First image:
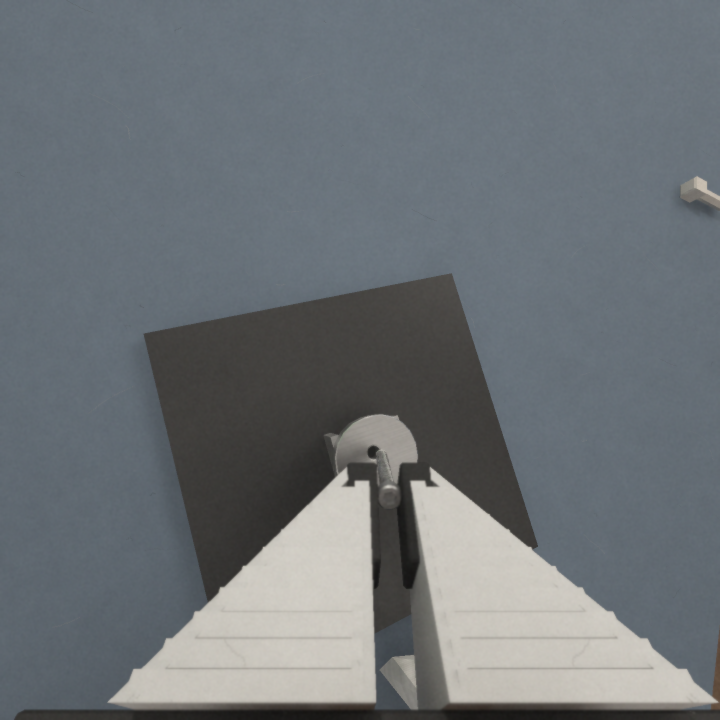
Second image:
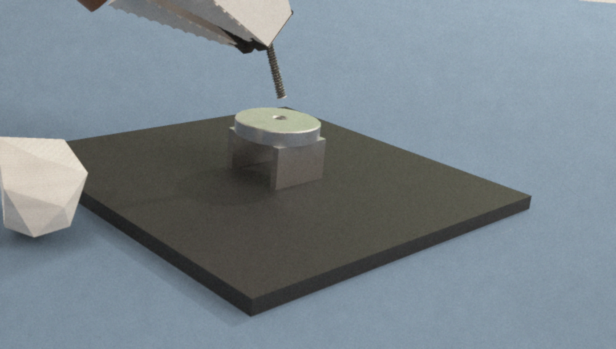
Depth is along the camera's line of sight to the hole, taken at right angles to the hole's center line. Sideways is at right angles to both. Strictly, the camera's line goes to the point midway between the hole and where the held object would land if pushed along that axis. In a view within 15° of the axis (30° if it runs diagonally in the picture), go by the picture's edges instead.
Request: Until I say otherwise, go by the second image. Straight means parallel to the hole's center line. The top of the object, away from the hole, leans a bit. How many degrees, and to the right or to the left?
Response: 18° to the left
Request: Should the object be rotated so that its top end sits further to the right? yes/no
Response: yes
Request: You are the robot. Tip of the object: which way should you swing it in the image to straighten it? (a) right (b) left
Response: b
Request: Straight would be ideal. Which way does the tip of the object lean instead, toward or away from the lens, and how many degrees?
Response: Toward the lens, 9°
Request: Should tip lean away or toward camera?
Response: away
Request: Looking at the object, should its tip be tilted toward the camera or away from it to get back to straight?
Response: away
